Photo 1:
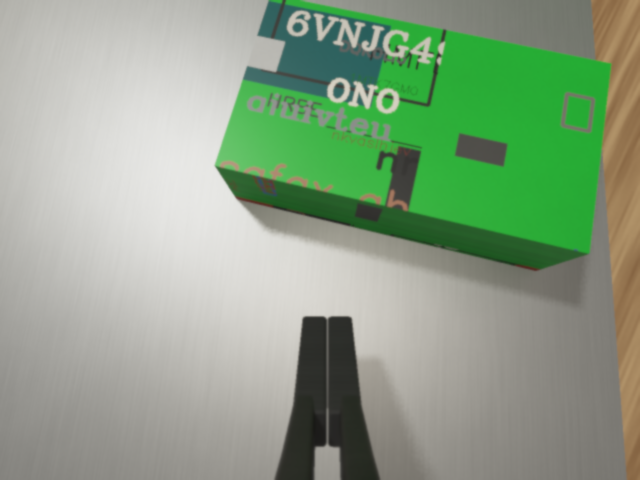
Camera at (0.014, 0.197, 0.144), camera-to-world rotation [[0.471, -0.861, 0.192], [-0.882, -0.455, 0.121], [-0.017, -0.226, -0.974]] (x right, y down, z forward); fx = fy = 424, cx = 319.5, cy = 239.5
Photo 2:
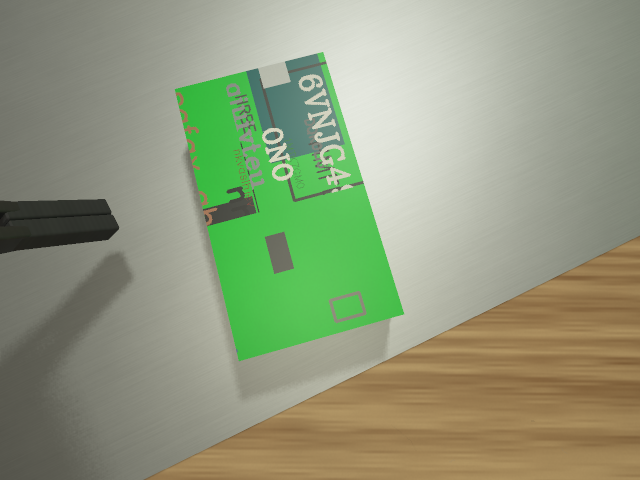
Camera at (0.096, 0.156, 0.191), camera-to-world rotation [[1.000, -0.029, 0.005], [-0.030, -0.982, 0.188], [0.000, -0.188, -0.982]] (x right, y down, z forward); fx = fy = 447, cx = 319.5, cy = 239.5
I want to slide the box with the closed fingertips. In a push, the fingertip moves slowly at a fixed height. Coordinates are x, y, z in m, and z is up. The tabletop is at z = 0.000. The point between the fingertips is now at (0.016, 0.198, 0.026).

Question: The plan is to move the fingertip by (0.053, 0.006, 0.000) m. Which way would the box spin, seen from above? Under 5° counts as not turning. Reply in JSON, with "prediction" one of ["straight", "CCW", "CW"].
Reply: {"prediction": "straight"}
